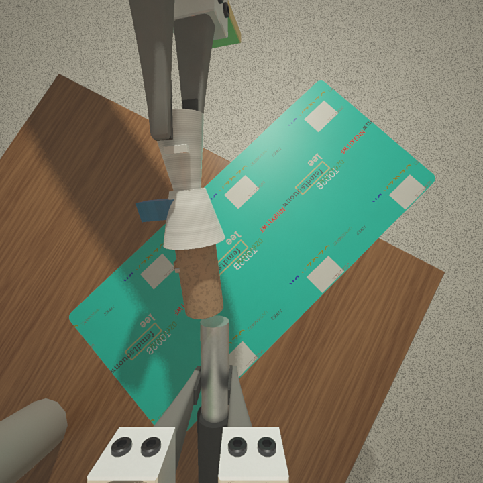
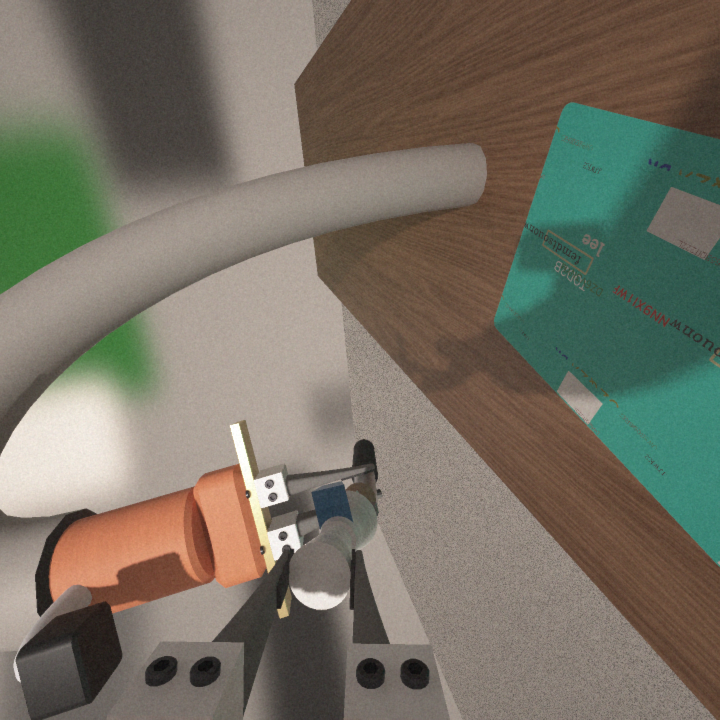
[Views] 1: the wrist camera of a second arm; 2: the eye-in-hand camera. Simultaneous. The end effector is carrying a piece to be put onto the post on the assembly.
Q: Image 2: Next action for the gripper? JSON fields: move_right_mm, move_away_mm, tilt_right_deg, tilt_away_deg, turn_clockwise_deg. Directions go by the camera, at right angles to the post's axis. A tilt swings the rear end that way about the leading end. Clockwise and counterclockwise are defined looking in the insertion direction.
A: {"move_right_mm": 3.2, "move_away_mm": 3.6, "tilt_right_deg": 9, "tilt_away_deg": 3, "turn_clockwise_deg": 0}
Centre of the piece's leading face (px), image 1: [204, 309]
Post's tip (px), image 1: [214, 321]
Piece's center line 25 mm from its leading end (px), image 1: [197, 258]
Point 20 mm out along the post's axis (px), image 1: [214, 280]
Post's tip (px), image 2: [365, 501]
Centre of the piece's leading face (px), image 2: [359, 499]
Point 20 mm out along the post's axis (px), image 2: [365, 515]
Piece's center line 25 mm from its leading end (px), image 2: [351, 514]
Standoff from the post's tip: 6.8 mm
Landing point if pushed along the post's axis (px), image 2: [359, 494]
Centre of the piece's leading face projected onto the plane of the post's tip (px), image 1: [204, 323]
